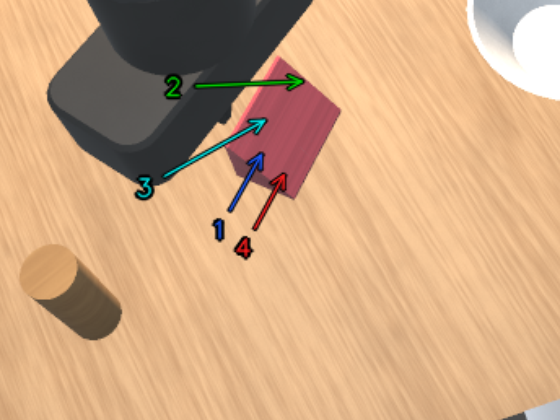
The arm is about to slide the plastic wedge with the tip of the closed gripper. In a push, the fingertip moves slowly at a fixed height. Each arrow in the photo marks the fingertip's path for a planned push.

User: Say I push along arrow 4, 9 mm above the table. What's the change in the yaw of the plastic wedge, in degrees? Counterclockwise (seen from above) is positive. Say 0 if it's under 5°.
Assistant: 8
